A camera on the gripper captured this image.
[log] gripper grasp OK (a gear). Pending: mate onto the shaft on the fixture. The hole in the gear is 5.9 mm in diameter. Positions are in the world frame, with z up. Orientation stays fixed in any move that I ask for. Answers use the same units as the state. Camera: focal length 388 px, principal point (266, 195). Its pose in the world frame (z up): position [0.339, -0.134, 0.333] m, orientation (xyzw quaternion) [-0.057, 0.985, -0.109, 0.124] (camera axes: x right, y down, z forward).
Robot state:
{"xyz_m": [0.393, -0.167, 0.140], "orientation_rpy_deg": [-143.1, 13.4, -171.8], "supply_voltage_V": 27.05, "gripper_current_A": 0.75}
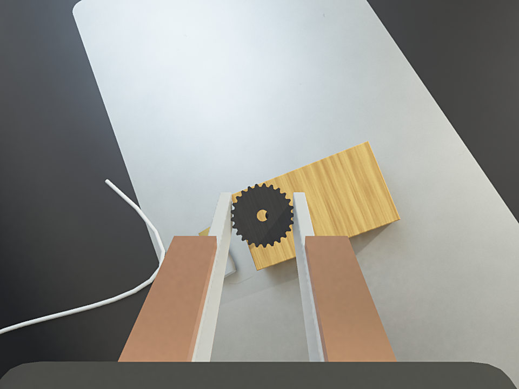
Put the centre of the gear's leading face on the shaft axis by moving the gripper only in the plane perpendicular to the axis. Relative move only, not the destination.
[-0.003, 0.000, 0.000]
